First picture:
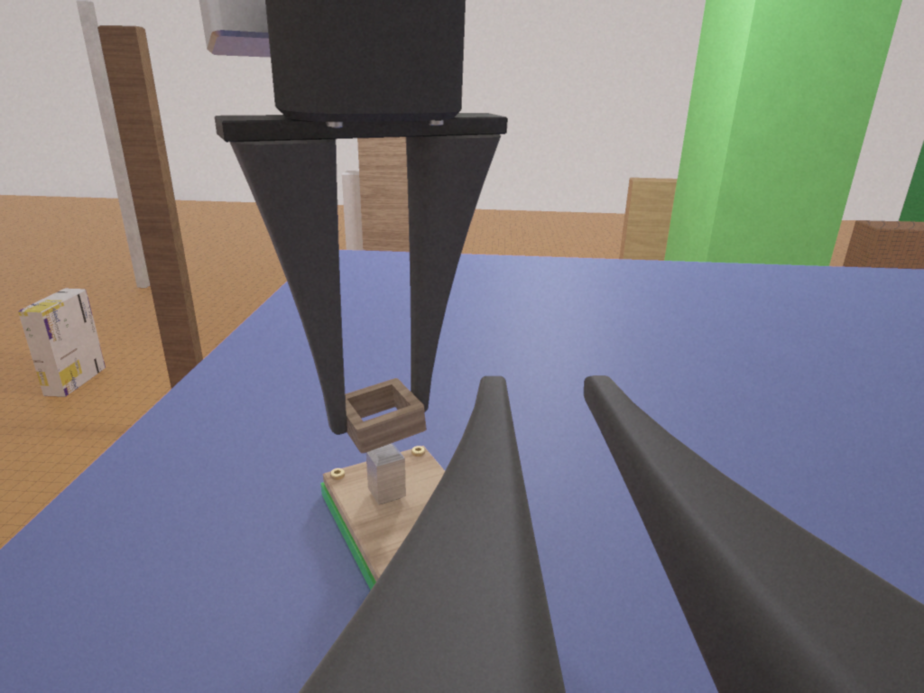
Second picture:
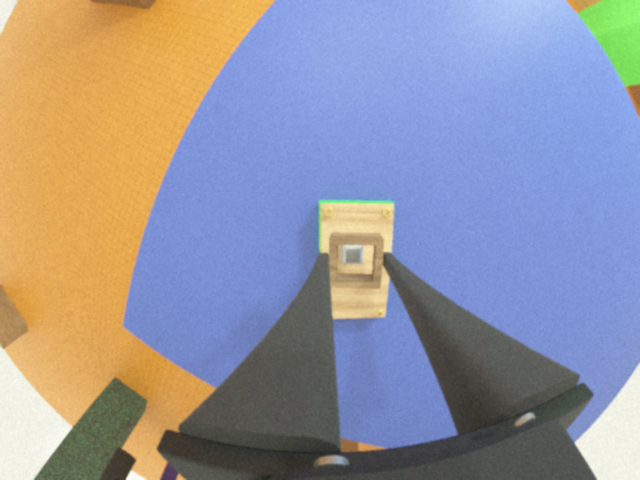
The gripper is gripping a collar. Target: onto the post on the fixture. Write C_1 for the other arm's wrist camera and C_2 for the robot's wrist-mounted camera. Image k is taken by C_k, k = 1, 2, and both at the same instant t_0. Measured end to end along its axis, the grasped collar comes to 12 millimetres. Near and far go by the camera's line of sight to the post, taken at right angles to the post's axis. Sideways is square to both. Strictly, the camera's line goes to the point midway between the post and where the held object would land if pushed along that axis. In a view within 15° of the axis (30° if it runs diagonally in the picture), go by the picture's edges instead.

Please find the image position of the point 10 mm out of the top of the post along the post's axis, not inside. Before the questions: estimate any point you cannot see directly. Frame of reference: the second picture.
[354, 260]

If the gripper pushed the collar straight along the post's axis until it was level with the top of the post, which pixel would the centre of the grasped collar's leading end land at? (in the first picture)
[383, 447]

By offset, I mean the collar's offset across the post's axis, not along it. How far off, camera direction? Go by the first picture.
2.5 mm too far from the camera.

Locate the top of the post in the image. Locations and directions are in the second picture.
[352, 255]

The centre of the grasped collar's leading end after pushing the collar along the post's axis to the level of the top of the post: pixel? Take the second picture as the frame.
[353, 251]

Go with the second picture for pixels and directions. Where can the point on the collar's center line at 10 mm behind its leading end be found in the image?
[355, 262]

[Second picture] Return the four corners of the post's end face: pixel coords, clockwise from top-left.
[346, 248], [360, 248], [359, 262], [345, 262]

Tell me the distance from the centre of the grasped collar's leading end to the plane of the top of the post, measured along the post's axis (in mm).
11.0

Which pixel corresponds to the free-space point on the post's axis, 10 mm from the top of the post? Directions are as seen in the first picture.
[384, 430]

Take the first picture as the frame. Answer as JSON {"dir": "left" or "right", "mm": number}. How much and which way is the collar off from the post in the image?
{"dir": "left", "mm": 0.8}

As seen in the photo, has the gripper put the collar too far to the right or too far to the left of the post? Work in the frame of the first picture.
It has put it too far to the left.

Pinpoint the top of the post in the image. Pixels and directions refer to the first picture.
[385, 450]

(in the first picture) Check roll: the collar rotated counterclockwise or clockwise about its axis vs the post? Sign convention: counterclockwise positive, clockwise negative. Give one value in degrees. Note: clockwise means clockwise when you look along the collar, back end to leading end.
0

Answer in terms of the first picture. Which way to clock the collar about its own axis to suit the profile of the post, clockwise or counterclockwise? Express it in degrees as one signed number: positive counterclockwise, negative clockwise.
0

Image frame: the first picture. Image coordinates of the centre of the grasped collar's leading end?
[382, 425]

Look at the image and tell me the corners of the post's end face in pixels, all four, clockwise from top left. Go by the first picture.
[371, 448], [390, 443], [398, 453], [379, 458]

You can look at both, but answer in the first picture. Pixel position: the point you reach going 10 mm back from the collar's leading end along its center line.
[378, 405]

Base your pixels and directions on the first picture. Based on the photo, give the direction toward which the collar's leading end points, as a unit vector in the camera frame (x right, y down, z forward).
[0.08, 0.89, 0.45]

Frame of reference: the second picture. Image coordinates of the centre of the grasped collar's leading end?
[355, 257]

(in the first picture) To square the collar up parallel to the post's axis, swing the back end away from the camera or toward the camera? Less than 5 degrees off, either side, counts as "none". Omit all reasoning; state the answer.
none

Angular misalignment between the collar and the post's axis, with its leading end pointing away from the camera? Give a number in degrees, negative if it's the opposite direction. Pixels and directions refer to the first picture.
2

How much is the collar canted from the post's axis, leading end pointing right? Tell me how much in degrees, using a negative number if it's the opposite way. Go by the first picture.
6

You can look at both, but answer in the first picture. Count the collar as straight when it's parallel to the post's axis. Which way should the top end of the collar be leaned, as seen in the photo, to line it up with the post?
Right

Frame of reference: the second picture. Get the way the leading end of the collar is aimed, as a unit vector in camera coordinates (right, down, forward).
[0.11, -0.24, 0.96]
